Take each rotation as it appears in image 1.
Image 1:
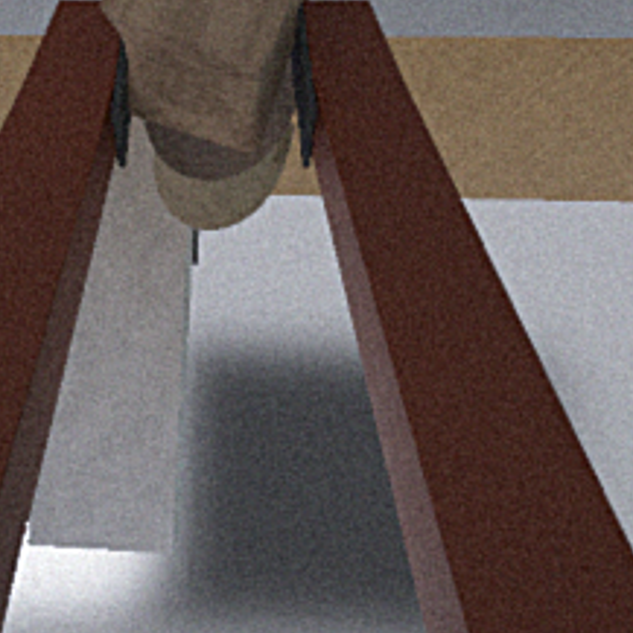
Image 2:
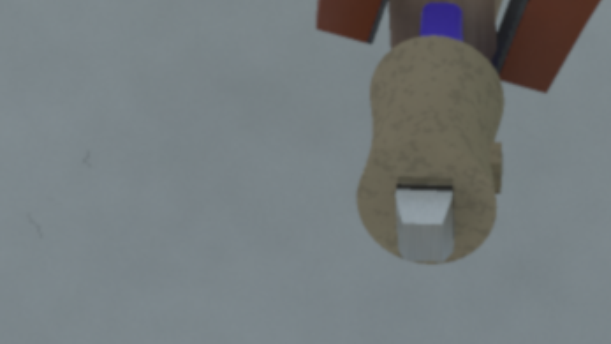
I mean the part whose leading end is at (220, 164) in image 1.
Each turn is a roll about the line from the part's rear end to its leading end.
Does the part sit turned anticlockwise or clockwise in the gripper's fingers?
Clockwise
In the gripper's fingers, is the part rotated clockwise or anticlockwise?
Clockwise
